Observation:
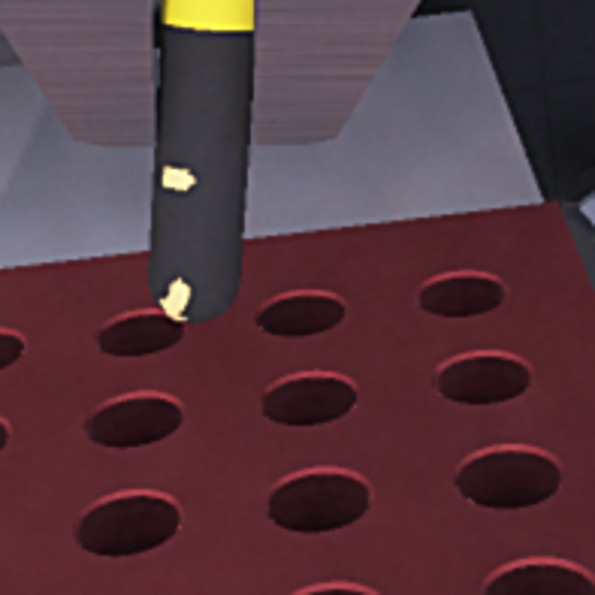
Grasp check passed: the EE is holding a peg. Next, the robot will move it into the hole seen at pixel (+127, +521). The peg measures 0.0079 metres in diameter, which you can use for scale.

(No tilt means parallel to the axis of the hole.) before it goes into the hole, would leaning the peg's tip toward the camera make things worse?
yes

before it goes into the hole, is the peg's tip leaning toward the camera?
yes

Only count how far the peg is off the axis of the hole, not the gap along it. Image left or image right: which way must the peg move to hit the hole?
Image left

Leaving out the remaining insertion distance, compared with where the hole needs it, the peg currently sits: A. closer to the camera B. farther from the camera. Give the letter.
B

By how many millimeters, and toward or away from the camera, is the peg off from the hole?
15.4 mm away from the camera.

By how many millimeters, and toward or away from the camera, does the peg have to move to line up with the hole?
15.4 mm toward the camera.

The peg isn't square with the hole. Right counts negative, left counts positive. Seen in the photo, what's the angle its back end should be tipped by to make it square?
13°

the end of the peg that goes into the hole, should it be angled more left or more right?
right
